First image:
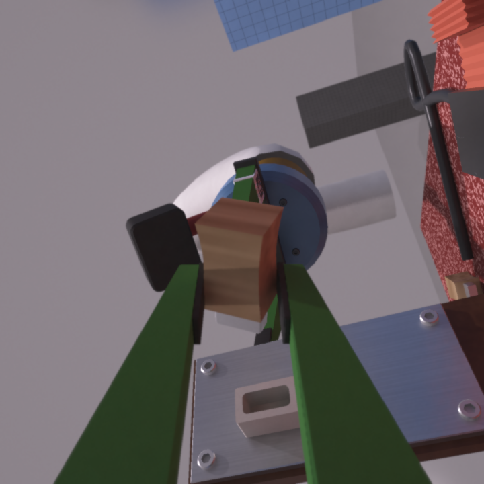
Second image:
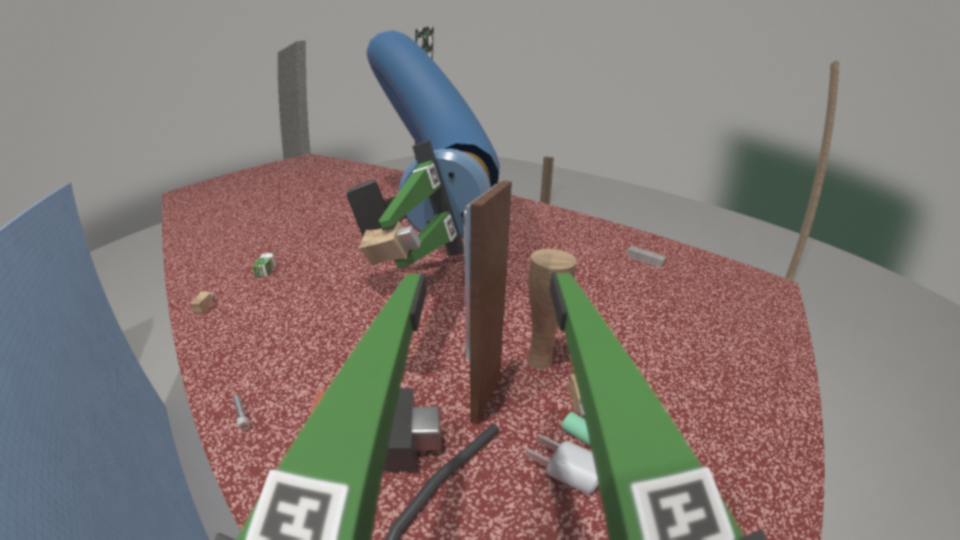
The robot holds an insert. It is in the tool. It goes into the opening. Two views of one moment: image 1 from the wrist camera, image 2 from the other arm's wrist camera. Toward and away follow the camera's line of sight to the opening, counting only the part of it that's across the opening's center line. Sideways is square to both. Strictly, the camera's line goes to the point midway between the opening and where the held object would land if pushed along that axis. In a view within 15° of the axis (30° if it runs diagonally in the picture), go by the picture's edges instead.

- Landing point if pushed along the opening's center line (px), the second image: [465, 245]
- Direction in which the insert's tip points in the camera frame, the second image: [0.95, -0.19, -0.24]
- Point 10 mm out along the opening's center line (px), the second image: [451, 235]

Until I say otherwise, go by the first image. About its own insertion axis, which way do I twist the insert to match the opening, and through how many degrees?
Counterclockwise, through 22 degrees.

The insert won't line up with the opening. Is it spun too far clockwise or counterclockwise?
It's spun 22° too far clockwise.

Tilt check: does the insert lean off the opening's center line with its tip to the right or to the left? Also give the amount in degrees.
21° left

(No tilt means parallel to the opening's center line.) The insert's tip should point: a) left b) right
b

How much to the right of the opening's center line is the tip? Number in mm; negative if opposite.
+4

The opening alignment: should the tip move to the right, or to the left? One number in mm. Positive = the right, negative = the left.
-4
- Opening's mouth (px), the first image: [265, 399]
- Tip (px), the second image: [415, 237]
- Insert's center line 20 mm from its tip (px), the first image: [240, 257]

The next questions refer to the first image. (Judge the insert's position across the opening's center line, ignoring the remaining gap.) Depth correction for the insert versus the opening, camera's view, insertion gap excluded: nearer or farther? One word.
nearer

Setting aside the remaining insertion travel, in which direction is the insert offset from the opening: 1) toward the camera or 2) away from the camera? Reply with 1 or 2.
2
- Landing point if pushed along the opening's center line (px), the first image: [272, 383]
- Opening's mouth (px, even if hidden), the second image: [468, 237]

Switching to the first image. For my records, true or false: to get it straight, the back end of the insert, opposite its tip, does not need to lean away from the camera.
True

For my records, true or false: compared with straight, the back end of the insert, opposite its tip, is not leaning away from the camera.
False
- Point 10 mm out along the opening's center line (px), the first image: [255, 381]
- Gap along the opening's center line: 30 mm

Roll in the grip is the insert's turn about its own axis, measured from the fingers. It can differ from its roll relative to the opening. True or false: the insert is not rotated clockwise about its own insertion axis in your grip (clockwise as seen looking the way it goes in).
False

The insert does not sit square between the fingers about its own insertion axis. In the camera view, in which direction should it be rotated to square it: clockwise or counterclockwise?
Counterclockwise
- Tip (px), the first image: [241, 322]
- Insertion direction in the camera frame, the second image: [0.95, 0.17, -0.28]
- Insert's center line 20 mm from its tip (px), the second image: [385, 244]

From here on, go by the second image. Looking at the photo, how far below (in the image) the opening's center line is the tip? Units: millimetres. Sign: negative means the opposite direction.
+4

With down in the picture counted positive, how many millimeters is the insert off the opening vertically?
4 mm
